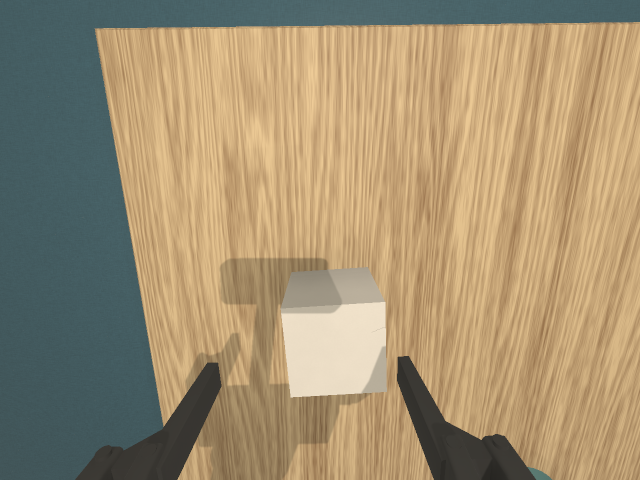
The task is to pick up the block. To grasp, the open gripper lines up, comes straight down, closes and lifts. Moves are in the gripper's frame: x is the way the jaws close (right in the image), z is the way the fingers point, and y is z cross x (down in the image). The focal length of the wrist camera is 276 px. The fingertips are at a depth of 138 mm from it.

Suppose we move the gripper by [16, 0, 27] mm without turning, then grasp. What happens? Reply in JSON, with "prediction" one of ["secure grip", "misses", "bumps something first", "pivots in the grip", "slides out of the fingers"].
{"prediction": "secure grip"}

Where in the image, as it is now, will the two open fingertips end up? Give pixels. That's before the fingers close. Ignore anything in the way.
[263, 340] and [412, 335]

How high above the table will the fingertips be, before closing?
52 mm
